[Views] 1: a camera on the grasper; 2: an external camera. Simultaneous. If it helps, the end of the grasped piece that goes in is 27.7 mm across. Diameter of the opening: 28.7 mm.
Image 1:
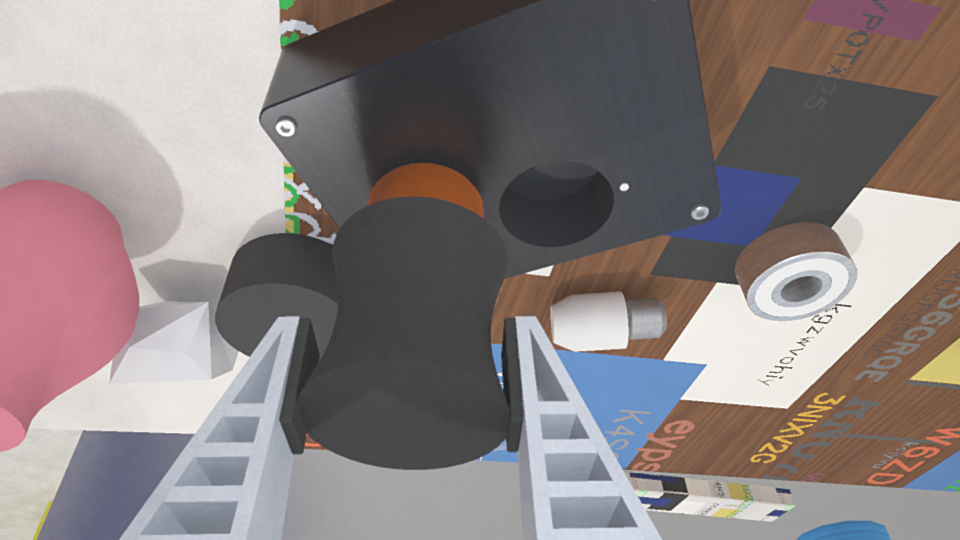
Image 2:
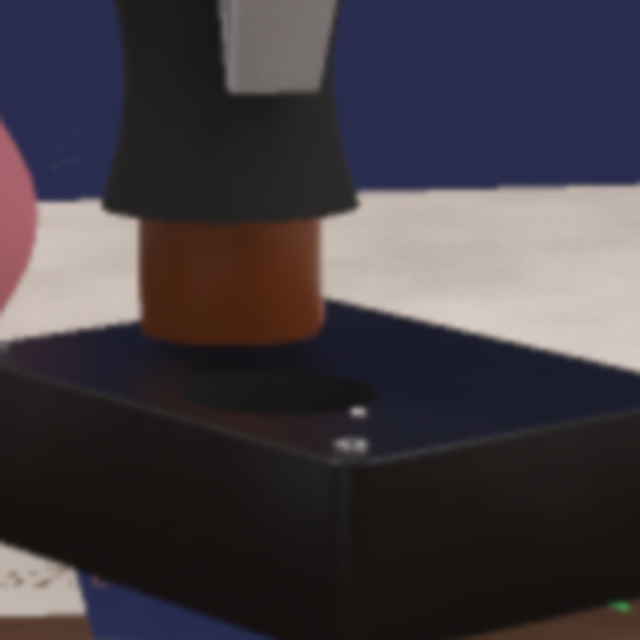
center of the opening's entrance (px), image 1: [556, 206]
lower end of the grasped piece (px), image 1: [426, 206]
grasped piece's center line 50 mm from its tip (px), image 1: [408, 381]
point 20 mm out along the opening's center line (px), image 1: [565, 265]
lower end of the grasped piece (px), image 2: [230, 330]
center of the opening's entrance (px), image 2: [278, 392]
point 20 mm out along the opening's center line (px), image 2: [279, 254]
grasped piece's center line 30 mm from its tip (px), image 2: [229, 132]
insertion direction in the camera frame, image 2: [0.01, 0.99, 0.12]
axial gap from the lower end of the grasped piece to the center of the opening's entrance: 2.4 mm
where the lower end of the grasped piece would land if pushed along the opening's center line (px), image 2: [230, 346]
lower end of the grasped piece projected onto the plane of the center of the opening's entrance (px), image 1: [426, 199]
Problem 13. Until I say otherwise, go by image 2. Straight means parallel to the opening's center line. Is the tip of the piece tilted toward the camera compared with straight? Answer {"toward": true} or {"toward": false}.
{"toward": true}
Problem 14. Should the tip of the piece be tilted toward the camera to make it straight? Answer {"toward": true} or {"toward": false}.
{"toward": false}
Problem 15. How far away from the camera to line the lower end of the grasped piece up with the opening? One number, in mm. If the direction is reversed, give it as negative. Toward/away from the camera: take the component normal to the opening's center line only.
-31.5
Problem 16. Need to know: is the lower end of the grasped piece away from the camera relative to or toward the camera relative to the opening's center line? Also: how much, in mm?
away, 31.5 mm
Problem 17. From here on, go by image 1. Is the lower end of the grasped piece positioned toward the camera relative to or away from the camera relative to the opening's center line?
toward
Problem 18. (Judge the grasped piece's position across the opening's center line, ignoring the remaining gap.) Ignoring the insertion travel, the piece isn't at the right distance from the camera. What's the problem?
It's too close to the camera.
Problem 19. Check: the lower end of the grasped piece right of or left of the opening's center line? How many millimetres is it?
left, 31.8 mm
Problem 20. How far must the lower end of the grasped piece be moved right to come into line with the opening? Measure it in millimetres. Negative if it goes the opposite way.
+31.8
